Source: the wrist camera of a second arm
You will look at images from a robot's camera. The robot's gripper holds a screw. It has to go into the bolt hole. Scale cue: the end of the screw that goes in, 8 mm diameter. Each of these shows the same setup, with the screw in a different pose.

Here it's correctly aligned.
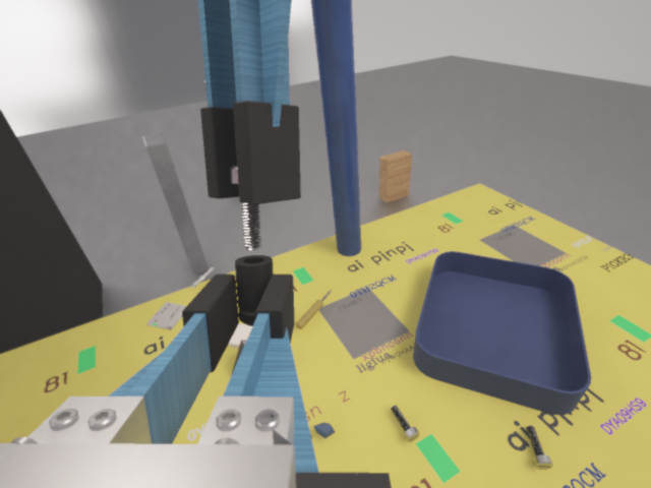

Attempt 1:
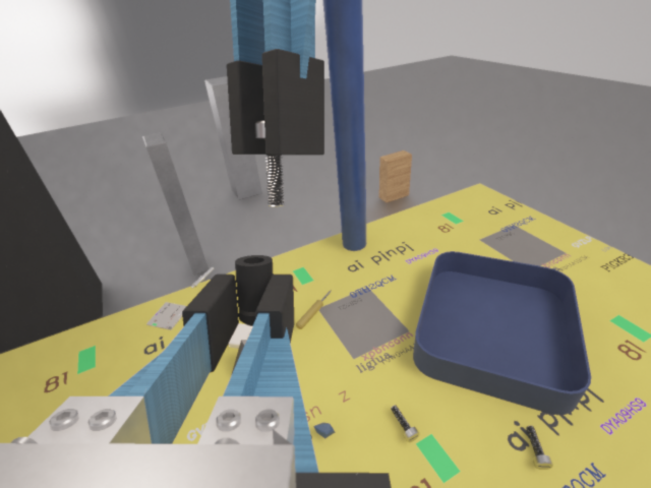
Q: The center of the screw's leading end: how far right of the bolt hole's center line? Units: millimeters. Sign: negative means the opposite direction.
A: 11
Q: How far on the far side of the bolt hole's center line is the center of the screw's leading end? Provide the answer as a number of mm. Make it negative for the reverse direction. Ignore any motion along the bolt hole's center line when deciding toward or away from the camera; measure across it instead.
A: 4
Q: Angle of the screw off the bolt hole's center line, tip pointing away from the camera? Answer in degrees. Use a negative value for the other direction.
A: 0

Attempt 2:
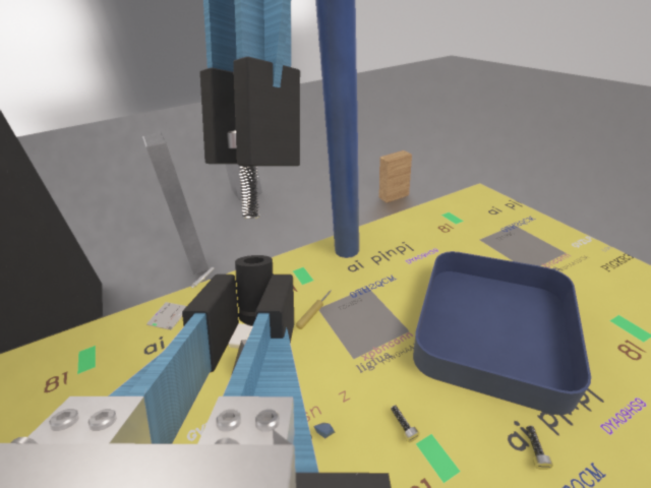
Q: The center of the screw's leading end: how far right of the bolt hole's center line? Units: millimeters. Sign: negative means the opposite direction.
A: 0
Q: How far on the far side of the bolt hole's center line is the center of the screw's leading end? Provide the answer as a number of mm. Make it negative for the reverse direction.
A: 0
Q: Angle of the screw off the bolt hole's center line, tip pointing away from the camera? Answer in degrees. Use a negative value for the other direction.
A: 0

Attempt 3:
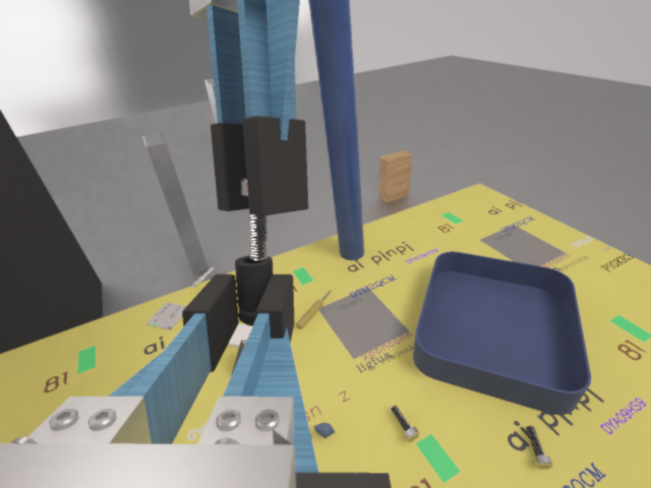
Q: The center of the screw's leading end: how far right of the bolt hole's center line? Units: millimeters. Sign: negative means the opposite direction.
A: 2
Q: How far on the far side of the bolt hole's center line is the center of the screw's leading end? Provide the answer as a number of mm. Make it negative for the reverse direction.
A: 2
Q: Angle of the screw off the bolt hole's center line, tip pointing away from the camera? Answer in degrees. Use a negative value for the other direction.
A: -1

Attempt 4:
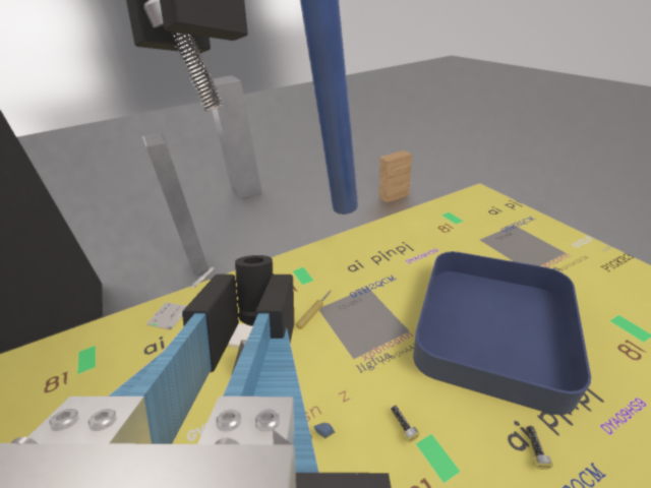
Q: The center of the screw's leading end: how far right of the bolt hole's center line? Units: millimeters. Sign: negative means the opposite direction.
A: -11
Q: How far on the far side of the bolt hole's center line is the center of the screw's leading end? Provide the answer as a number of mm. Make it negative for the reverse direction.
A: -8
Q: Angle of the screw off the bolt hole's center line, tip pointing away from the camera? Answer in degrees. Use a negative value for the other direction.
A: 16

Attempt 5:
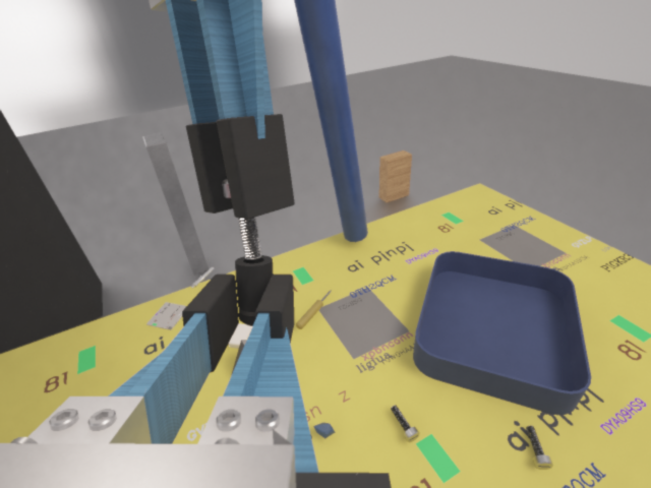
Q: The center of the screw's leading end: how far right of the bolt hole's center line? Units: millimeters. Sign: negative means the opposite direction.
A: 0
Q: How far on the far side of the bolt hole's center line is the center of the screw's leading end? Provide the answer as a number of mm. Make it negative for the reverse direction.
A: 2
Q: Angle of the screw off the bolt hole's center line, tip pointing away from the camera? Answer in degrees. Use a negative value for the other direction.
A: 2

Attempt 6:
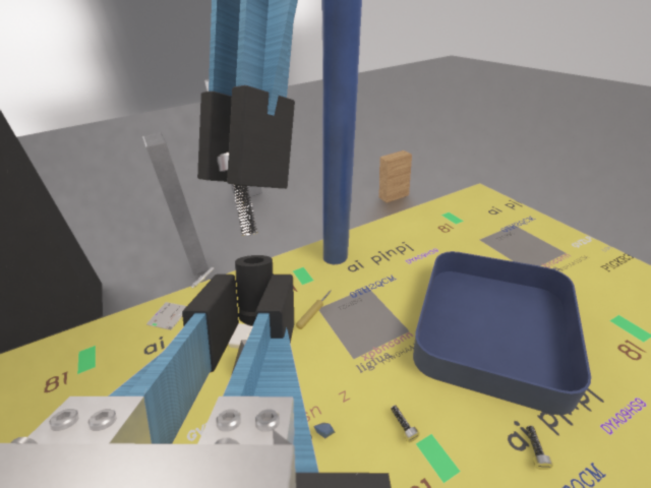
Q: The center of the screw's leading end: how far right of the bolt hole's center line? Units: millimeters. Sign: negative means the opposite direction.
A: -1
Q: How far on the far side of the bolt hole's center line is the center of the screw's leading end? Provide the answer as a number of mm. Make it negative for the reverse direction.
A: 3
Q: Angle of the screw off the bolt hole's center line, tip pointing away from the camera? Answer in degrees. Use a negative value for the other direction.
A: -5

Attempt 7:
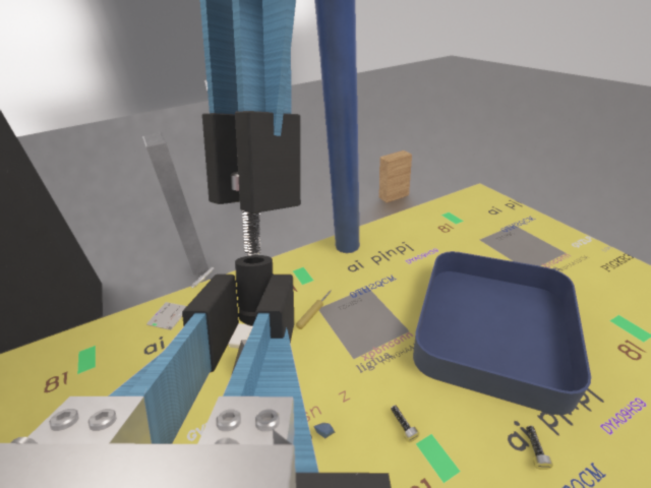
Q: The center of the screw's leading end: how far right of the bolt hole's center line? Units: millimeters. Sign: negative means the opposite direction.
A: 0
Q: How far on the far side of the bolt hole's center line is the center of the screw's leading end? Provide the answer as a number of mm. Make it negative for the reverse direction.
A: 1
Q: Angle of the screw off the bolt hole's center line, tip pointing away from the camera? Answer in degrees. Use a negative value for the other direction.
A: 2
